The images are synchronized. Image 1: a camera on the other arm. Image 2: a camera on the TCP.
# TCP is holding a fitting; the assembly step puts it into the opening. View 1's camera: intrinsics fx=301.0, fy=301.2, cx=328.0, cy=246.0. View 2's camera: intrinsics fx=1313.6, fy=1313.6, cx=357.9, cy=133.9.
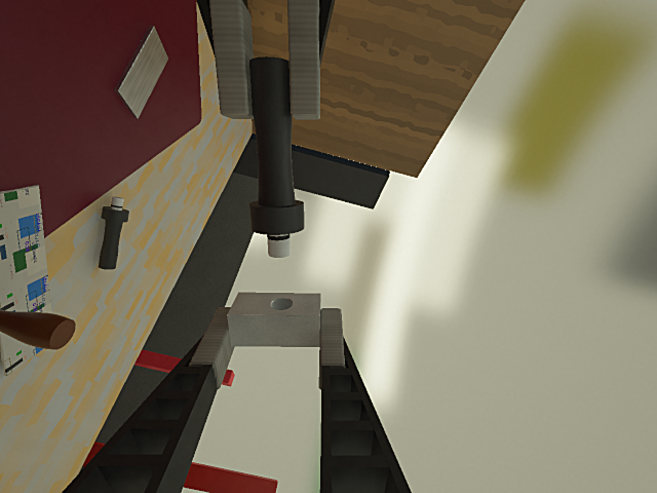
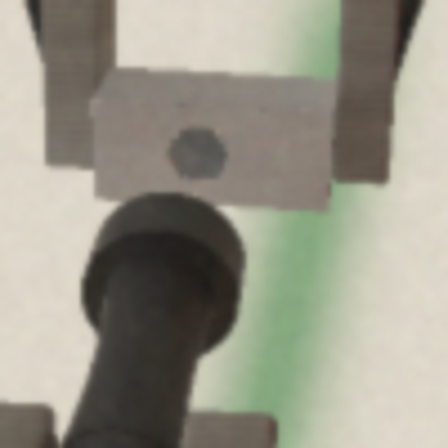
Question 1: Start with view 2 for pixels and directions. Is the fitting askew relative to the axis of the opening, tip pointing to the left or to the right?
Left
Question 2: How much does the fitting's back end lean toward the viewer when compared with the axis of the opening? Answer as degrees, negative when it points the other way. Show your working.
Tip at [179, 217]
30 mm back along its center line: [149, 343]
If it were straight, that would be at [145, 324]
The difference has a component of 18.1 px away from the viewer
At about 7.29 px/mm, that's 18.1 / 7.29 = 2.5 mm
Its back end leans asin(2.5 / 30) = 5° that way, so its tip points toward the viewer
=> -5
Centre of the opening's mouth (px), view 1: [281, 303]
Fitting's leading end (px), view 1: [279, 254]
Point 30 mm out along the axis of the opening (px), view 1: [278, 238]
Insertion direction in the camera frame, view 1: [-0.02, 0.92, 0.39]
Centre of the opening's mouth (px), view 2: [199, 155]
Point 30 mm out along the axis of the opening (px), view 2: [172, 239]
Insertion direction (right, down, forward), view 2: [0.01, -0.36, 0.93]
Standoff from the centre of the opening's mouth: 23.1 mm
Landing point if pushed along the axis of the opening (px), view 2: [199, 155]
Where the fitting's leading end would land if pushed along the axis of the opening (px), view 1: [281, 303]
